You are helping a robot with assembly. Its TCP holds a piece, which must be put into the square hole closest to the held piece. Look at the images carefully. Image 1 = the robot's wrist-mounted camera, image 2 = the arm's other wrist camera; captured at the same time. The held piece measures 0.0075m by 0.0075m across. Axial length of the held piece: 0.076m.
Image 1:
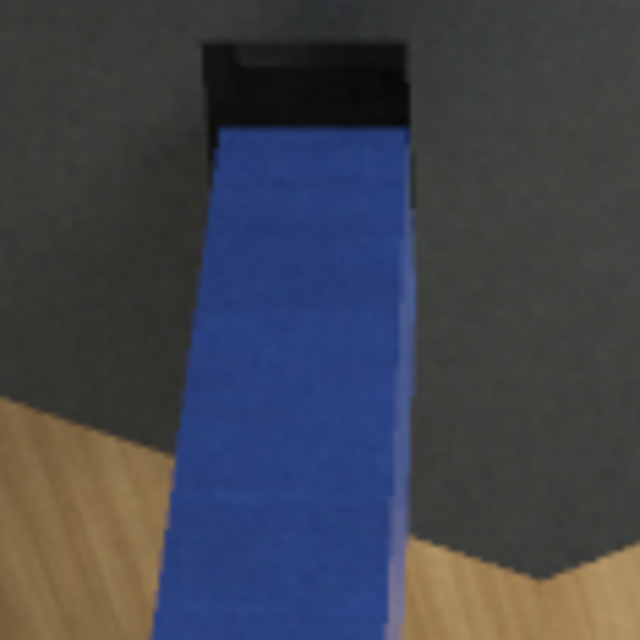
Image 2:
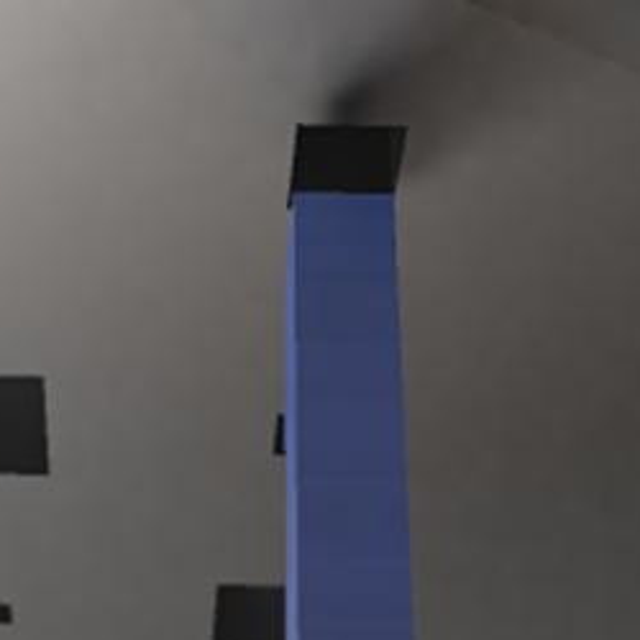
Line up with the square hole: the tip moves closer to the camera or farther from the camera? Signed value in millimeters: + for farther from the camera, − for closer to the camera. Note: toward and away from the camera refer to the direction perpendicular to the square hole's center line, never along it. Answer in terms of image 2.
0
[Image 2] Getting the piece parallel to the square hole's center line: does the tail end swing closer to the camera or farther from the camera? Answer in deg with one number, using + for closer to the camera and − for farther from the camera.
-3
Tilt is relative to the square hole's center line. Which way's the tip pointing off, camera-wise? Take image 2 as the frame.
Away from the camera.
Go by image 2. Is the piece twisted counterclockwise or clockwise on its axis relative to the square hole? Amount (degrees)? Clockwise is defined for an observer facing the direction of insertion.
0°
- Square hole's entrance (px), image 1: (309, 137)
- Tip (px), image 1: (319, 213)
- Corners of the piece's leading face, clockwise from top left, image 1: (220, 130), (408, 128), (415, 294), (232, 296)
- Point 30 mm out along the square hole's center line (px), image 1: (273, 478)
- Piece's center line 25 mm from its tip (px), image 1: (291, 545)
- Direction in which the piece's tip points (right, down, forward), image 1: [-0.09, -0.58, 0.81]
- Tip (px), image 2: (338, 234)
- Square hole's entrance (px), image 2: (345, 169)
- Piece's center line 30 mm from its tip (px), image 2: (345, 546)
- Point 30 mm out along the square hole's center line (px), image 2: (350, 481)
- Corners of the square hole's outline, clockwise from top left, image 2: (295, 123), (408, 126), (392, 212), (286, 210)
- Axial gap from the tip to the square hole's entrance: 7 mm
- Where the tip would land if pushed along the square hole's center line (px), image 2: (337, 165)
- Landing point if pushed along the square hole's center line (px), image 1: (326, 144)
